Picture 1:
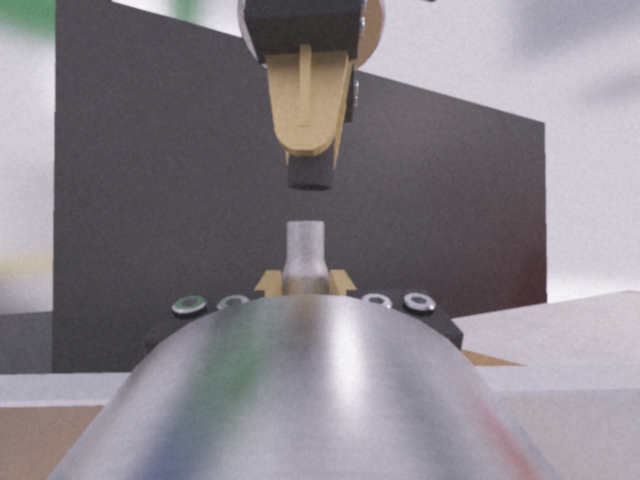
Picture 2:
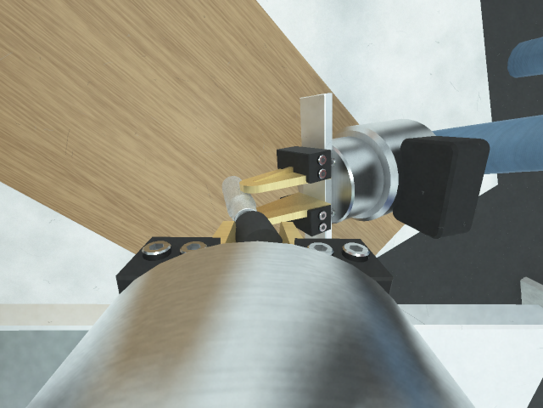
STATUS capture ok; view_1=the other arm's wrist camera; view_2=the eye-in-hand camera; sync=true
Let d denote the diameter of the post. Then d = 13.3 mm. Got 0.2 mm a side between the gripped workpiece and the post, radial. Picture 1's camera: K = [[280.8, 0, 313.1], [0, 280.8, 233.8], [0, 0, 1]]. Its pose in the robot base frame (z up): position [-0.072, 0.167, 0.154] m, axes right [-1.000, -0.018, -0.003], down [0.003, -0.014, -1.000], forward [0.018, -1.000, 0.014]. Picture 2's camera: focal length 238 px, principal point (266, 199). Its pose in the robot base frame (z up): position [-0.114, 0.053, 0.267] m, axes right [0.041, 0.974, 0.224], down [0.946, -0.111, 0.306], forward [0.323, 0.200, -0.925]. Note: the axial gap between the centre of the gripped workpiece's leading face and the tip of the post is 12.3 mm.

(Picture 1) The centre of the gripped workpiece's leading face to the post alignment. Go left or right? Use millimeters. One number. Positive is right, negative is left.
-1.7
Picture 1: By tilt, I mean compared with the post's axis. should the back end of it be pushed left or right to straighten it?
left
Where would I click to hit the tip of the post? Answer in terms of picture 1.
(305, 222)
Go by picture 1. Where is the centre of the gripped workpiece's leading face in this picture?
(310, 187)
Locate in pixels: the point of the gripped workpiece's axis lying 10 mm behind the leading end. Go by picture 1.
(311, 159)
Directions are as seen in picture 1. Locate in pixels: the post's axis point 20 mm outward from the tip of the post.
(305, 166)
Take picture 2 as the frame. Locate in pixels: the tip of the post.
(247, 221)
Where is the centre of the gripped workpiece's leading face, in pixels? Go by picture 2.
(251, 228)
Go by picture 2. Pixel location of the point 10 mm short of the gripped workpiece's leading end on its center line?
(256, 237)
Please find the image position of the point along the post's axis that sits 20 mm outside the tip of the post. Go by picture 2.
(255, 239)
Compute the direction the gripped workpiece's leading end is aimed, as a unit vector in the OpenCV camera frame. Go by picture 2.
[-0.24, -0.26, 0.94]
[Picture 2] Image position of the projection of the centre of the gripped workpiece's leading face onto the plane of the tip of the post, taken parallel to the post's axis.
(247, 217)
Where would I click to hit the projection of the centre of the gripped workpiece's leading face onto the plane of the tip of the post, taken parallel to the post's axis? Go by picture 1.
(310, 222)
